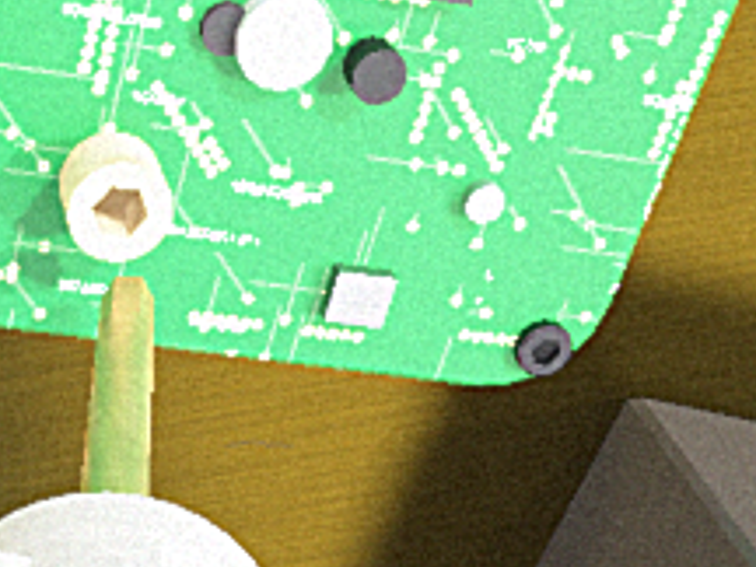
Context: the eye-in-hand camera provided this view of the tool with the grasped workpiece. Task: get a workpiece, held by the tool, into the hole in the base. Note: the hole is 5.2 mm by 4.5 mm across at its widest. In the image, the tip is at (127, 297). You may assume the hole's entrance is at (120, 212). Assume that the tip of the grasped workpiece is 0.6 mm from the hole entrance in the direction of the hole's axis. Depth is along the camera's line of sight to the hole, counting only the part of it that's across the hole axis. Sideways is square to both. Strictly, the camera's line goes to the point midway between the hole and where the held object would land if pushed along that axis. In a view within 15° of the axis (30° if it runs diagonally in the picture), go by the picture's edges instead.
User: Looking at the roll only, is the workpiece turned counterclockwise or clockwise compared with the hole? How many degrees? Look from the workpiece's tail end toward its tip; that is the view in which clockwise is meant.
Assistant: counterclockwise, 11 degrees

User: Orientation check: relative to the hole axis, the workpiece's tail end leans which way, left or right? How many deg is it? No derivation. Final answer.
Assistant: left, 7 degrees

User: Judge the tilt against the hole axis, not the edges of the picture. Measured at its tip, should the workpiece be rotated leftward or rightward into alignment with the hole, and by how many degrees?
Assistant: Leftward, 7°

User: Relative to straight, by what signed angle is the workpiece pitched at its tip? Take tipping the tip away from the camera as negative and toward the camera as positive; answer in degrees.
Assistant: -12°

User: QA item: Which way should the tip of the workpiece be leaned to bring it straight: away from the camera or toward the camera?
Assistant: The tip should be leaned 12° toward the camera.

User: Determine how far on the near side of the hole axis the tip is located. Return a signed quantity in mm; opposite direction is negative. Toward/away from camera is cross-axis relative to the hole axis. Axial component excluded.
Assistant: -7.6
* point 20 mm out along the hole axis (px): (160, 322)
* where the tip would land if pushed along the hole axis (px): (126, 294)
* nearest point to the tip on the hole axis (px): (121, 215)
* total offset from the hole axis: 7.8 mm
